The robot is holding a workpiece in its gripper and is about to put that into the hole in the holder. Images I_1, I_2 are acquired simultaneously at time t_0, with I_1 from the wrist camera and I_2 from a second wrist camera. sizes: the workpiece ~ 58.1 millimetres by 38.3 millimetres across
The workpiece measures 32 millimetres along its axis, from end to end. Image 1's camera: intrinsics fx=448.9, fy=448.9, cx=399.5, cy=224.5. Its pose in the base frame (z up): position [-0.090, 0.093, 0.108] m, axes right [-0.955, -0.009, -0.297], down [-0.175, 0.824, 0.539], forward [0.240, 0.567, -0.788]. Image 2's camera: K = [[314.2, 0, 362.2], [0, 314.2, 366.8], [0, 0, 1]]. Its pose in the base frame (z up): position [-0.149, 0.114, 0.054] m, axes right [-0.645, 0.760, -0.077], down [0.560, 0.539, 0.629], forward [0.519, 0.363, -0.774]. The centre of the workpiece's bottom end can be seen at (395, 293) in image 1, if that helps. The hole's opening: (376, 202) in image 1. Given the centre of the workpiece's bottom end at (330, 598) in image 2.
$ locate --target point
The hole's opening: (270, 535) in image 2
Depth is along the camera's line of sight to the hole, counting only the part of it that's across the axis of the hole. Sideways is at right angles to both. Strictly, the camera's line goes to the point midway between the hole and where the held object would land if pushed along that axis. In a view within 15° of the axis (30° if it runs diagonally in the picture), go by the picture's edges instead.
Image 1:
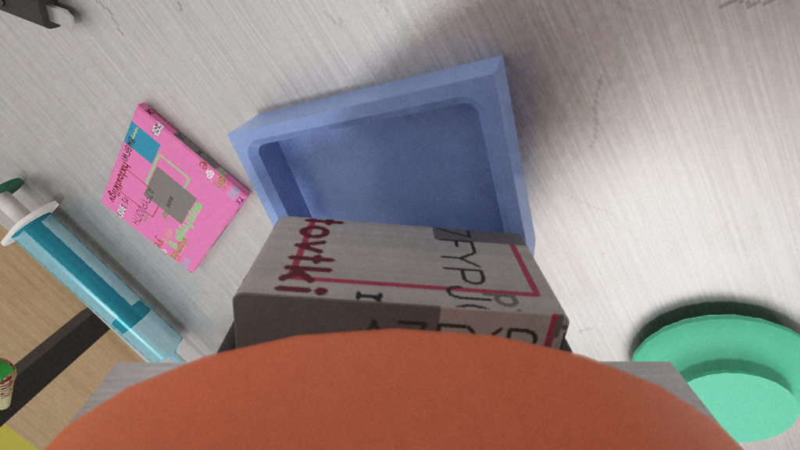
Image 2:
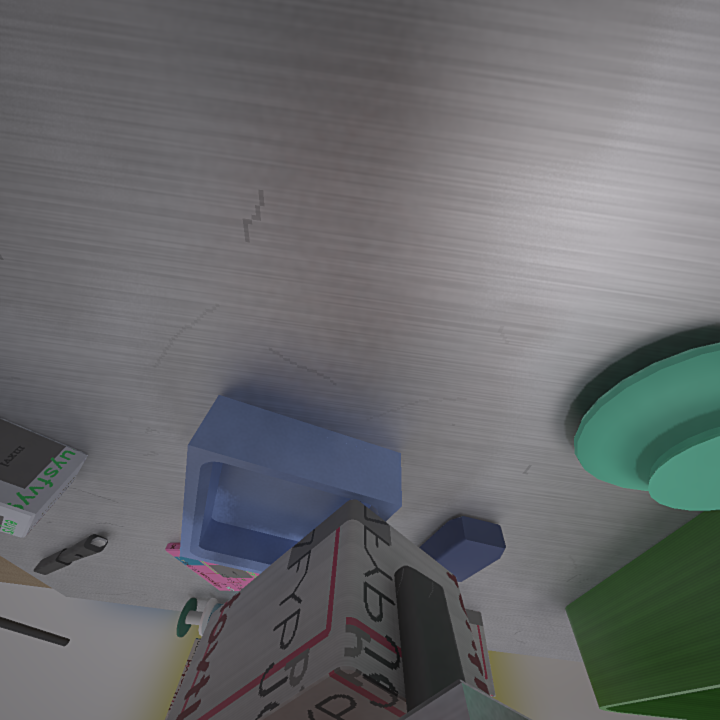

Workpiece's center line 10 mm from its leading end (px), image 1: (395, 317)
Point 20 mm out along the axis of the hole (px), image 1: (345, 247)
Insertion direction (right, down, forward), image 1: [0.30, -0.54, 0.79]
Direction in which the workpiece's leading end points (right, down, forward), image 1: [-0.01, -0.42, 0.91]
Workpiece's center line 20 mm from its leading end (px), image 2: (320, 696)
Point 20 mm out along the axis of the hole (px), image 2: (246, 620)
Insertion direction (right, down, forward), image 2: [0.08, -0.63, 0.77]
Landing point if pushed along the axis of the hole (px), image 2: (336, 547)
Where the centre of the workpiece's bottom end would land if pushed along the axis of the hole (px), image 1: (409, 262)
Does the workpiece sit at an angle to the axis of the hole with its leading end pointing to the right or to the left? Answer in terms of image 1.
Left
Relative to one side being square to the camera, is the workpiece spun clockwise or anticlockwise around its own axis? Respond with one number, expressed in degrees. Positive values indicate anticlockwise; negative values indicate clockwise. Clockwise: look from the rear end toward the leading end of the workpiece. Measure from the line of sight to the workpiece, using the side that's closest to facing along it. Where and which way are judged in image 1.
-5
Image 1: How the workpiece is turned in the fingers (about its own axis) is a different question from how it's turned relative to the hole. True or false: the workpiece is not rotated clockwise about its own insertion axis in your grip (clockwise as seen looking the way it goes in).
False
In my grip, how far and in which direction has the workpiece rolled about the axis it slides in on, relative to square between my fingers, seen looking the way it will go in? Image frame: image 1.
5° clockwise
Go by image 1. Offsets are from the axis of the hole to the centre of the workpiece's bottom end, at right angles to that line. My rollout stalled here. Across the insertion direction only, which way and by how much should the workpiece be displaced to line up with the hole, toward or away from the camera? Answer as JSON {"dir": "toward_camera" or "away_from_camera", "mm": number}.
{"dir": "toward_camera", "mm": 12}
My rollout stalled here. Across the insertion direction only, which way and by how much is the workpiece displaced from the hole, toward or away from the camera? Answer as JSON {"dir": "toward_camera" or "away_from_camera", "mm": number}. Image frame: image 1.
{"dir": "away_from_camera", "mm": 12}
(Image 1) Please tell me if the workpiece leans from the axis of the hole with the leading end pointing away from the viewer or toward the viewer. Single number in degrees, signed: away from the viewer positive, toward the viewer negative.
16
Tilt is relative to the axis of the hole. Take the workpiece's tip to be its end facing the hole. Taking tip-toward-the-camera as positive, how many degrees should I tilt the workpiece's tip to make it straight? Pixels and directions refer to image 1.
16 degrees
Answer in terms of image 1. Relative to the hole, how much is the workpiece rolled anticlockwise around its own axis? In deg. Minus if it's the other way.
-21
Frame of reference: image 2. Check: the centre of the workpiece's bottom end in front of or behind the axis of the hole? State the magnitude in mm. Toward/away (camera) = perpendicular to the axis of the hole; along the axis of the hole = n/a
0 mm
